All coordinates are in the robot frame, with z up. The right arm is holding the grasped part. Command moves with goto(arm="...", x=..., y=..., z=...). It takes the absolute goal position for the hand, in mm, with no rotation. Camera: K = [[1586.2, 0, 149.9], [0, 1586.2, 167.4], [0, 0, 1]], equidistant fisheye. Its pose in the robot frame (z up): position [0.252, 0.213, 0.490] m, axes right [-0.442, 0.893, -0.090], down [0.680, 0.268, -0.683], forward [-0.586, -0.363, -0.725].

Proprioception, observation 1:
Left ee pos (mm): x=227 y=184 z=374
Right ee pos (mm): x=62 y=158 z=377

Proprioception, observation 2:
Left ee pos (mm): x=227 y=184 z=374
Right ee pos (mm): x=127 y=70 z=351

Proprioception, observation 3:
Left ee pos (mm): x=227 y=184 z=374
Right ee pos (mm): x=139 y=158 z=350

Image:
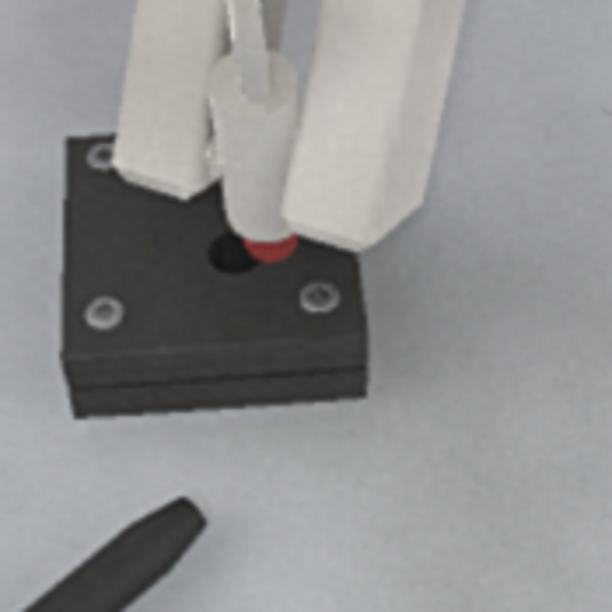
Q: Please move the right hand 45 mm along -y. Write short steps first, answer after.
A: Now at x=139 y=158 z=350
Move by x=0 y=-45 z=0
x: 139 + 0 = 139
y: 158 - 45 = 113
z: 350 + 0 = 350
Answer: goto(arm="right", x=139, y=113, z=350)

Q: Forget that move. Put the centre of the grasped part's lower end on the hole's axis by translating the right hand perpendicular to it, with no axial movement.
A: goto(arm="right", x=142, y=154, z=350)
